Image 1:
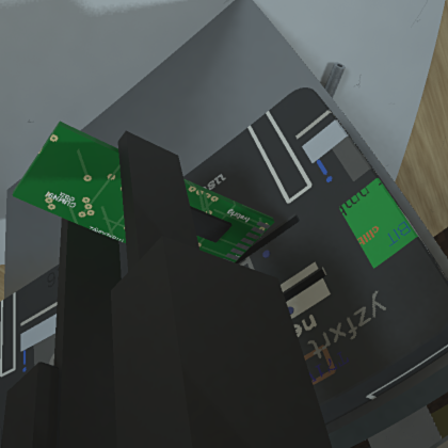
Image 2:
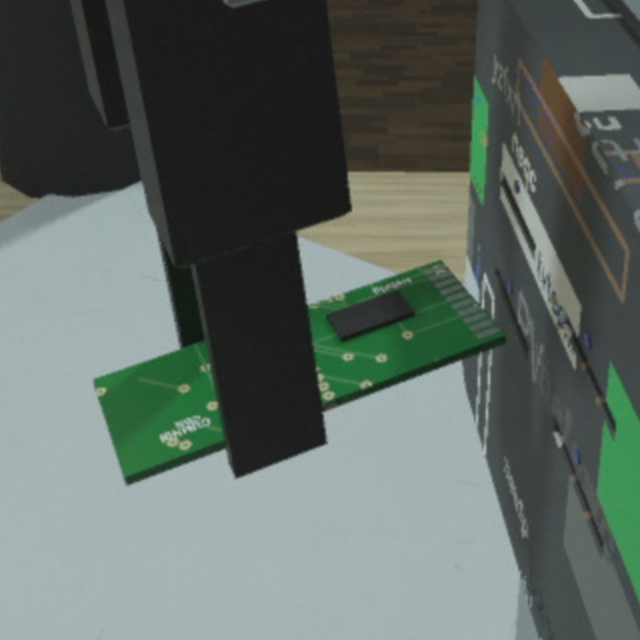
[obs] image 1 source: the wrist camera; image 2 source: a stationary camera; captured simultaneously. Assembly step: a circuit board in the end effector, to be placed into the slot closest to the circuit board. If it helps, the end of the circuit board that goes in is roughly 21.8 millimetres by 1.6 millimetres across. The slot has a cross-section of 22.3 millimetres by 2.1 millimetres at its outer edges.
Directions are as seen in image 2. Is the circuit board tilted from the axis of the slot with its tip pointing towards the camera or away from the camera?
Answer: away
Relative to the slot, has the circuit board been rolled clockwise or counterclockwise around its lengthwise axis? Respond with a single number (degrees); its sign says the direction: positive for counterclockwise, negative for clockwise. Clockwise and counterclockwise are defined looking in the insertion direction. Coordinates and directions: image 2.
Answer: 0
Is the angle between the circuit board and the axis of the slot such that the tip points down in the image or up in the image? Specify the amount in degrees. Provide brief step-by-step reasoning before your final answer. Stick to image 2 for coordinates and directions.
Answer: Tip at [472, 299]
50 mm back along its center line: [162, 410]
If it were straight, that would be at [148, 320]
The difference has a component of 89.3 px down in the image
At about 7.08 px/mm, that's 89.3 / 7.08 = 12.6 mm
Its rear end leans asin(12.6 / 50) = 15° that way, so its tip points up in the image
Answer: 15 degrees up
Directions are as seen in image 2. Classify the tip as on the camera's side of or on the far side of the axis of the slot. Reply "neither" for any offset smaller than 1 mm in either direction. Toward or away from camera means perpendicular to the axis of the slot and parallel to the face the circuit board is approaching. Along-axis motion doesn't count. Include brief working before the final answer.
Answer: Image 2: tip at [472, 299], slot at [510, 309]
Image 1: tip at [246, 249], slot at [261, 242]
Let g be the gap along the axis, d the offset away from image 2's camera, and s the offset downward in image 2
s ≈ -2.0 mm
In image 2 it looks 5.7 mm out along the axis: 0.98 g + 0.22 d = 5.7
In image 1 it looks 3.7 mm across the axis (down is positive): -0.97 d + 0.23 s = 3.7
Solving: g = 6.8 mm, d = -4.3 mm
Answer: camera's side
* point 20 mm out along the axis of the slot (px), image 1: [219, 210]
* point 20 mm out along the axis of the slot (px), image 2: [386, 317]
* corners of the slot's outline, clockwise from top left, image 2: [495, 264], [527, 348], [527, 360], [494, 274]
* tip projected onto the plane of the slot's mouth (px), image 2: [515, 296]
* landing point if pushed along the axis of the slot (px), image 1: [259, 258]
